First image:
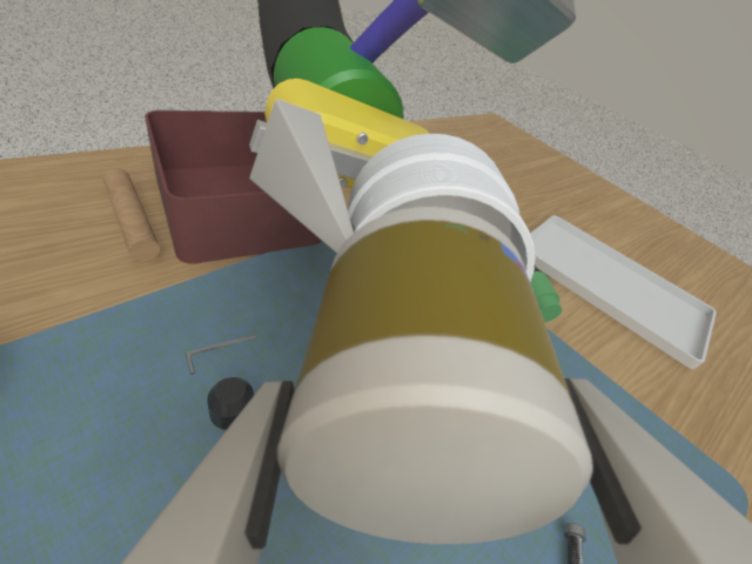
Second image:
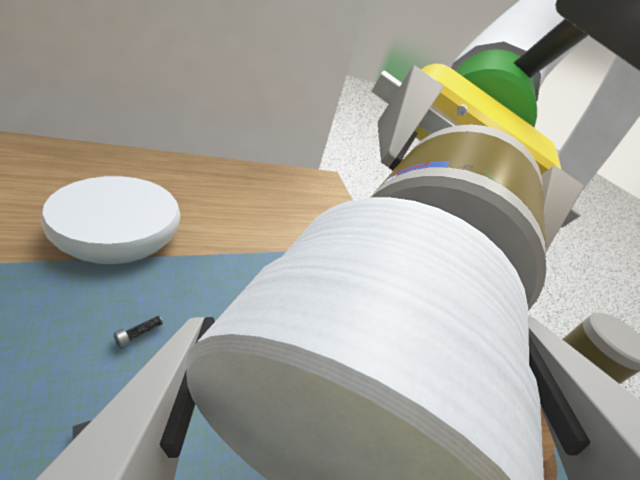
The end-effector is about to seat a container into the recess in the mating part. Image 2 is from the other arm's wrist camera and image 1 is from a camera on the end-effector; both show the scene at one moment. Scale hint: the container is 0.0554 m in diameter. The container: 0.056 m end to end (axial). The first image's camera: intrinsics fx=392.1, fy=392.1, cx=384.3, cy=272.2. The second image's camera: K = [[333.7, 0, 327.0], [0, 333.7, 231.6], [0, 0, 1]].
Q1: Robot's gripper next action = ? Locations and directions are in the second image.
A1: Tilt the container's tail end 3° left and 3° closer to the camera, pivoting on its leading end. Move the container 7 mm left and 3 mm farther from the camera. Then guide it straight in.
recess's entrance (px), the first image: (437, 275)
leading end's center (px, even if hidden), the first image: (425, 288)
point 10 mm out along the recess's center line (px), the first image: (440, 295)
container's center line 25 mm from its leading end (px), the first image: (426, 355)
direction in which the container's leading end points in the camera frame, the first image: [0.07, -0.61, 0.79]
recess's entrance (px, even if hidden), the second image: (396, 296)
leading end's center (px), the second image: (433, 267)
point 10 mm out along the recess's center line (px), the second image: (405, 273)
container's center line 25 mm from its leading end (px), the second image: (449, 226)
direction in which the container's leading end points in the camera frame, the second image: [-0.46, 0.49, -0.74]
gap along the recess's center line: 13 mm
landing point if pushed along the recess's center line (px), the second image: (424, 299)
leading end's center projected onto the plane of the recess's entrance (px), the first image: (422, 262)
